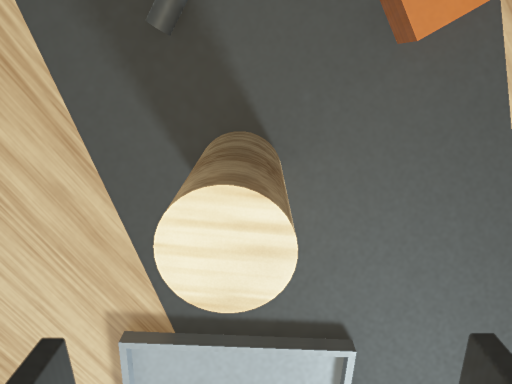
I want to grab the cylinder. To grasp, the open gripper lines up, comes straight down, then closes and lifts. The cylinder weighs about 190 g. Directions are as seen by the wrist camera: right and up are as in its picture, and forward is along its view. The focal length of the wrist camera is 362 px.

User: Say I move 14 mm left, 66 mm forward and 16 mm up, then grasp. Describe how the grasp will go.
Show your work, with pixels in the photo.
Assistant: Open fingertips: (119, 250) and (338, 247)
Their height above the table: 113 mm
Way in: clear.
The fingers overlap it by 4 mm from their tips.
Width at the pads: 58 mm
Once gripped, the pads press on it head-on.
Weight: about 190 g
Center of mass: (235, 201), 1 mm horizontally from the middle of where it's gripped
The pads can hold that.
Answer: It's held firmly, and lifts cleanly.
